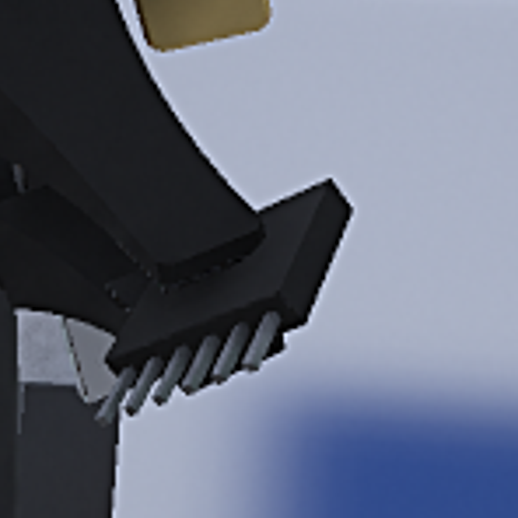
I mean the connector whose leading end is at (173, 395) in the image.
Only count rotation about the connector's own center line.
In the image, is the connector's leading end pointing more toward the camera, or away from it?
Toward
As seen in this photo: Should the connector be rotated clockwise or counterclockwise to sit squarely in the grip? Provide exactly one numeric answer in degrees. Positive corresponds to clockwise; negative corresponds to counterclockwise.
26
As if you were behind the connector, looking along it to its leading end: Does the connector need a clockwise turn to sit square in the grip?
No
